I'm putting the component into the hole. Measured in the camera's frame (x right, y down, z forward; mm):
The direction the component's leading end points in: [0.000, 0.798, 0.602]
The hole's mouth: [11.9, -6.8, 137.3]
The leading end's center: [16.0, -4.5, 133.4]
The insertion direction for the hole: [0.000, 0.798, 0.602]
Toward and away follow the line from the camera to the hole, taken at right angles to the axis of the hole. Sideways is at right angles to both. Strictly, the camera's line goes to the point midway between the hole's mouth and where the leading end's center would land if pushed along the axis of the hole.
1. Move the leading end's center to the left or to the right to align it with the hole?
Left
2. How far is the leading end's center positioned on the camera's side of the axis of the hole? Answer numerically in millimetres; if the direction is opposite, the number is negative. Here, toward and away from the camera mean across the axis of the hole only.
+3.9
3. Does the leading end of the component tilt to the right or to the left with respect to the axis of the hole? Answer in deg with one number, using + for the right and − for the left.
0
